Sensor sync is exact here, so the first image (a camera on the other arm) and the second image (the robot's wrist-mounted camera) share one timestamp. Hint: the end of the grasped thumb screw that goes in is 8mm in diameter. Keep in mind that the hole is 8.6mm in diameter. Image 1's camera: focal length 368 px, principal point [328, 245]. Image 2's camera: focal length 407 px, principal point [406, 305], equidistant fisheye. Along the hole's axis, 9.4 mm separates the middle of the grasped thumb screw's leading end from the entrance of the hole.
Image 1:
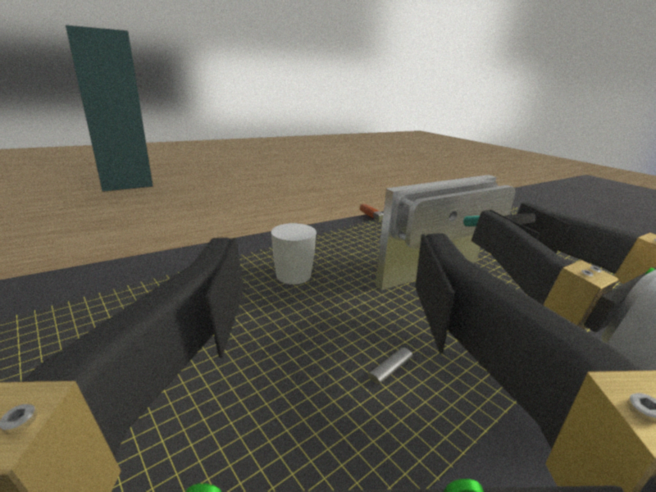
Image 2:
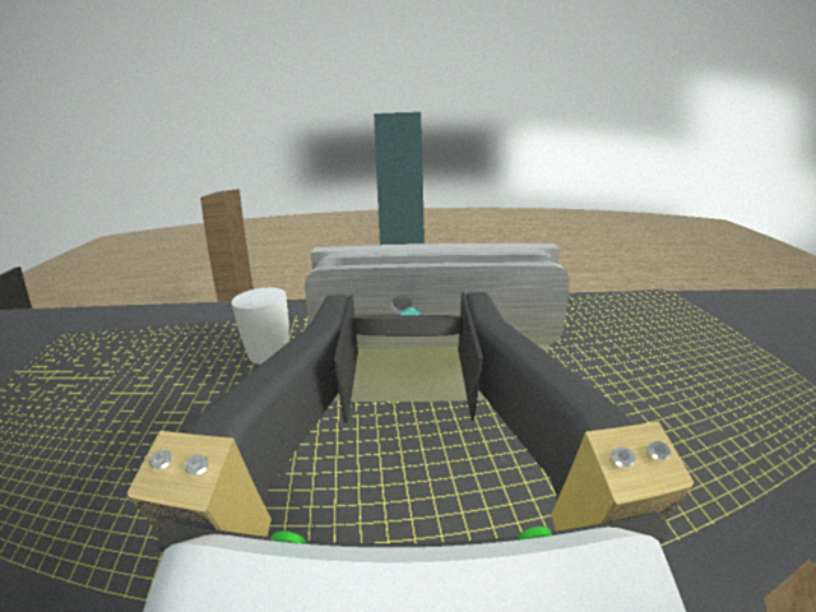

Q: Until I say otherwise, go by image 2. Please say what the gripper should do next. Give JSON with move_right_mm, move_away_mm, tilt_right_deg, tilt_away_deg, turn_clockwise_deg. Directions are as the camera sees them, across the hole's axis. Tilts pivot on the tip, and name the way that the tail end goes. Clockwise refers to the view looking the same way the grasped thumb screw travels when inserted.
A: {"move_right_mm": -4.4, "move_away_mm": -0.9, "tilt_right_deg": 3, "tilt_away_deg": 21, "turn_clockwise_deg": 0}
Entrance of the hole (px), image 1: [453, 216]
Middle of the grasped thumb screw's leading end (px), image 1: [466, 221]
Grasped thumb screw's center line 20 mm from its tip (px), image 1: [490, 220]
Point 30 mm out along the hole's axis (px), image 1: [486, 230]
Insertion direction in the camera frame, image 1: [-0.50, -0.38, 0.78]
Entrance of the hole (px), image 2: [401, 305]
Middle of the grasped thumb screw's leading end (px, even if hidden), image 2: [411, 317]
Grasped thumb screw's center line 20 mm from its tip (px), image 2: [409, 321]
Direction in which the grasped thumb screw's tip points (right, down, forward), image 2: [0.05, -0.03, 1.00]
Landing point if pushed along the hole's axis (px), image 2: [412, 308]
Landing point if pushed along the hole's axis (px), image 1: [456, 217]
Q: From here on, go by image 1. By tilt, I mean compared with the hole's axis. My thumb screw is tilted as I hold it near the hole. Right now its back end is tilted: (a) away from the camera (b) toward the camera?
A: b
